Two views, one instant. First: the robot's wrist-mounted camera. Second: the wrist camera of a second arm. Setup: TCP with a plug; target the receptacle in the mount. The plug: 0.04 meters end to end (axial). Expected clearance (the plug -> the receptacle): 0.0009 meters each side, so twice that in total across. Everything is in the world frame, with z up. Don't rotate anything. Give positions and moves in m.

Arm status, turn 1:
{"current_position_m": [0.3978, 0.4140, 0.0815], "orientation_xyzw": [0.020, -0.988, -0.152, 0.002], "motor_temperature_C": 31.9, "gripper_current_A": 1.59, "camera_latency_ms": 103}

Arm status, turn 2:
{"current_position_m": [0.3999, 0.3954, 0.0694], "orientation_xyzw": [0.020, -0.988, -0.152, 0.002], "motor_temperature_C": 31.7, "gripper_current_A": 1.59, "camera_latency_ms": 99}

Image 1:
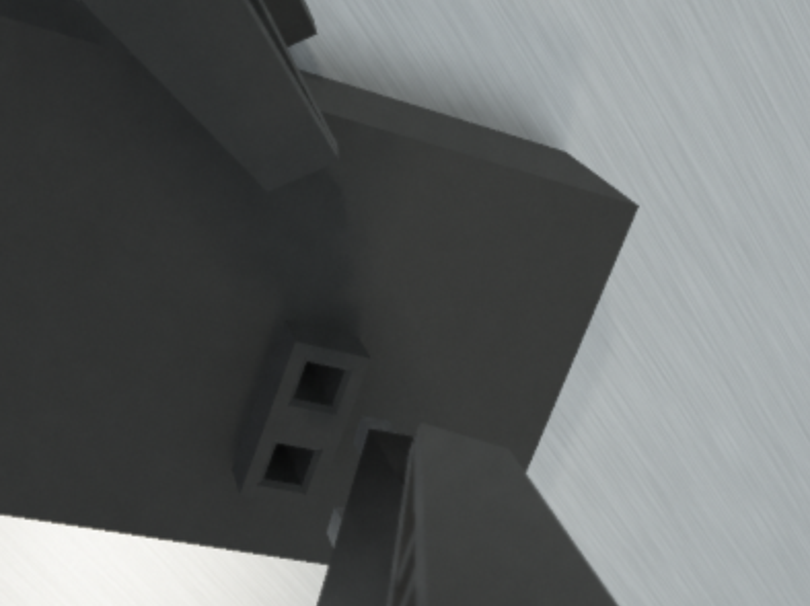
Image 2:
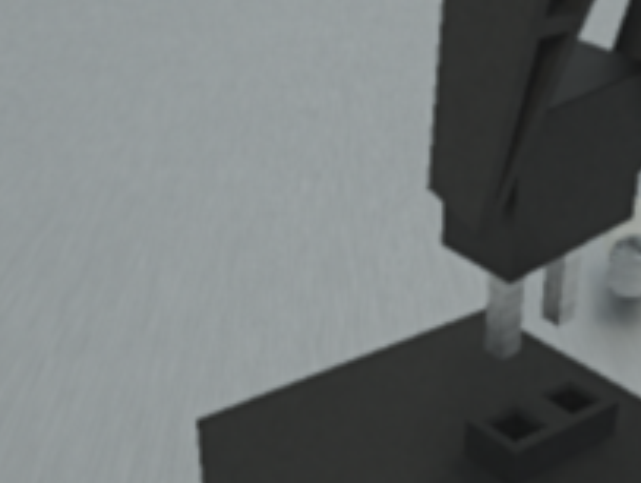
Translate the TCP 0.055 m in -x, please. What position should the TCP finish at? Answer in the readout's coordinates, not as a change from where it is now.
[0.3449, 0.3954, 0.0694]
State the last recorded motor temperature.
31.7 C
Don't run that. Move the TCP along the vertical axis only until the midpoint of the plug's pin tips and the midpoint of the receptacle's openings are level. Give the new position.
[0.3999, 0.3954, 0.0577]
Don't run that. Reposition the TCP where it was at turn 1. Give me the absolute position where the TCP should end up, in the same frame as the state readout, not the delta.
[0.3978, 0.4140, 0.0815]
